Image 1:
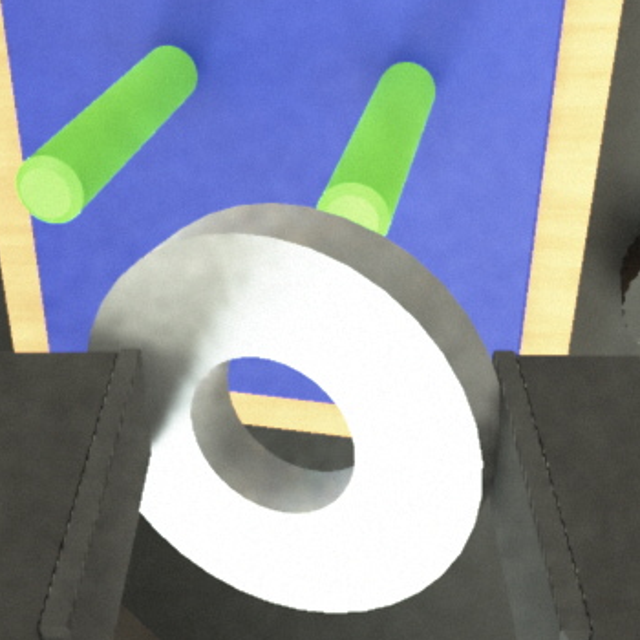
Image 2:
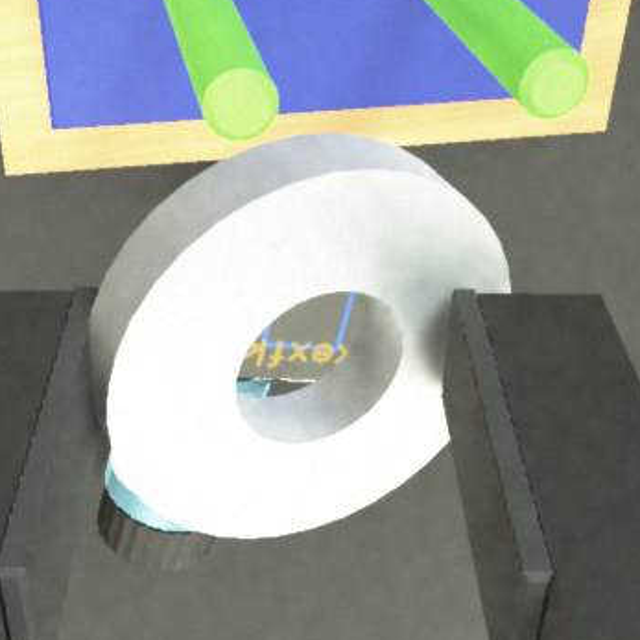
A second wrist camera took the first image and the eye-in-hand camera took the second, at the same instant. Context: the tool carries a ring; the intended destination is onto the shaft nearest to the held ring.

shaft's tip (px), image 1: x=351, y=221
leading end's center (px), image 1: x=304, y=398
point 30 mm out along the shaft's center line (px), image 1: x=306, y=327
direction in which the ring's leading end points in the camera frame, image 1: [0.40, -0.48, 0.78]
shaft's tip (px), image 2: x=242, y=109
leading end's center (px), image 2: x=287, y=325
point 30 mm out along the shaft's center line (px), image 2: x=287, y=217
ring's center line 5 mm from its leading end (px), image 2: x=308, y=353
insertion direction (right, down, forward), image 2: [-0.19, -0.57, 0.80]
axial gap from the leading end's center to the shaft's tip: 47.8 mm
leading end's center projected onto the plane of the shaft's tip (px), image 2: x=216, y=125
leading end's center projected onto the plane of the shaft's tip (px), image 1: x=377, y=210
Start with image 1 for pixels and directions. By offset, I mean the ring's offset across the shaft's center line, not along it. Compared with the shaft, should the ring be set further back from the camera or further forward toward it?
Further back
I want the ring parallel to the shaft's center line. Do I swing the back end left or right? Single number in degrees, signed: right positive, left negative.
12
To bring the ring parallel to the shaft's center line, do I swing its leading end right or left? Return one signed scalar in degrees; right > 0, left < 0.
-12
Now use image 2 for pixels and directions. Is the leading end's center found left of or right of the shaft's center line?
left
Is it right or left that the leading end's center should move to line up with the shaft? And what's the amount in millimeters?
right, 4.0 mm
